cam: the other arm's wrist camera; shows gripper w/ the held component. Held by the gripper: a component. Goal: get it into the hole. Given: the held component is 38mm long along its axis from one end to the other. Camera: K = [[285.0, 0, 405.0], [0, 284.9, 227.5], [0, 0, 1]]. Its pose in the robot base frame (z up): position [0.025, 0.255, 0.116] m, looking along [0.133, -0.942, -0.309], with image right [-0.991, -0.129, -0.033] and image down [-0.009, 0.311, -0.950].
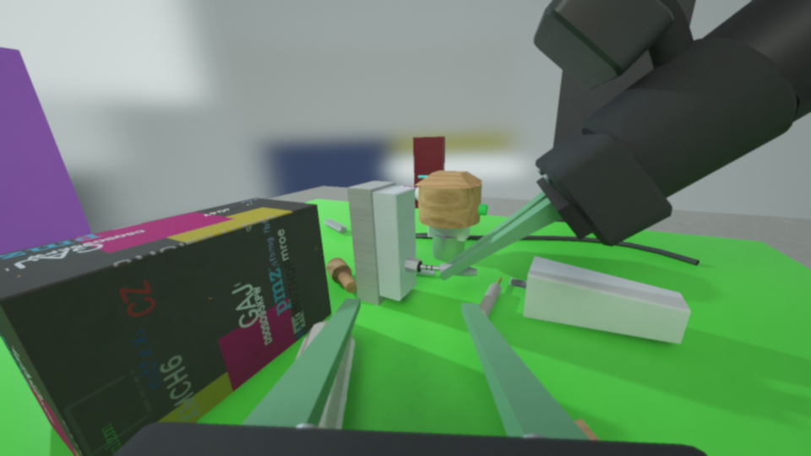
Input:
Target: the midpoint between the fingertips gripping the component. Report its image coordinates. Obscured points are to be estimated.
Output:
[443, 272]

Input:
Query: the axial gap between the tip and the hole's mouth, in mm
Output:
0.4

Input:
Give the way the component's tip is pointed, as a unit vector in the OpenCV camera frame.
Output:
[-0.95, -0.05, 0.32]

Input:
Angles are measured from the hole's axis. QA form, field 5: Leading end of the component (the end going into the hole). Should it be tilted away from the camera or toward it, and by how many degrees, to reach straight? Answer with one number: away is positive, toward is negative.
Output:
9°

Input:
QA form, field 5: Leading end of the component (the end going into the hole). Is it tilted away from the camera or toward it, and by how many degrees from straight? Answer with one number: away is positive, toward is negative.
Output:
-9°

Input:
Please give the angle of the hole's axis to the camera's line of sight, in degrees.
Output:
65

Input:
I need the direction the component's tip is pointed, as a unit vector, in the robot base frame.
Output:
[0.98, -0.19, -0.02]

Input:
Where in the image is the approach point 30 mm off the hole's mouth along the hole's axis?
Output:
[462, 275]

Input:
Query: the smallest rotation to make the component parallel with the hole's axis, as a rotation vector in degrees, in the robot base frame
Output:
[0, -1, -11]

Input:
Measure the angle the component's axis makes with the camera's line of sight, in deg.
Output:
75

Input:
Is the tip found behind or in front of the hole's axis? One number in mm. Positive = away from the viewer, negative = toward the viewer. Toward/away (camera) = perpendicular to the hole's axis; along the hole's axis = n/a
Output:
+0.1

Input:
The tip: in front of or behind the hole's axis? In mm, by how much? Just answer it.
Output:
0.1 mm behind

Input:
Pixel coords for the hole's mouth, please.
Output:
[419, 266]

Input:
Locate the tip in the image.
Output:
[420, 266]

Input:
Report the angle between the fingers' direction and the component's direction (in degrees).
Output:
39
